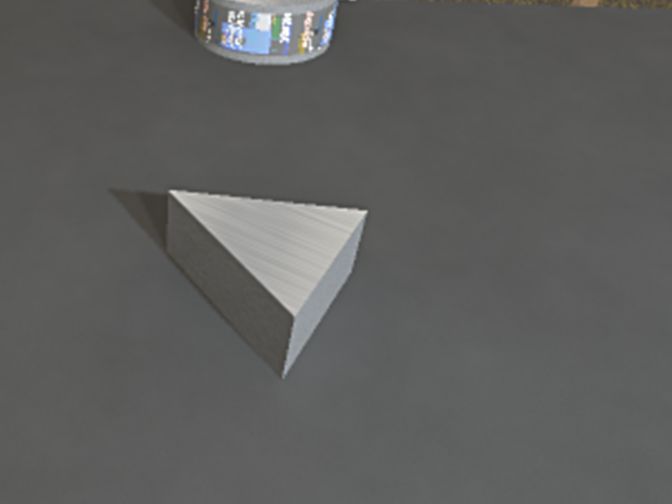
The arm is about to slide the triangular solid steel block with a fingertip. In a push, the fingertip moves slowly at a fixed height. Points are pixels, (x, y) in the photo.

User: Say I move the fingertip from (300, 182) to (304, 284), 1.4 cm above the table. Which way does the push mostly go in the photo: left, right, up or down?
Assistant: down

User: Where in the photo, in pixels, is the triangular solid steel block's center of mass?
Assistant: (269, 266)

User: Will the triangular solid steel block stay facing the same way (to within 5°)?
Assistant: No.
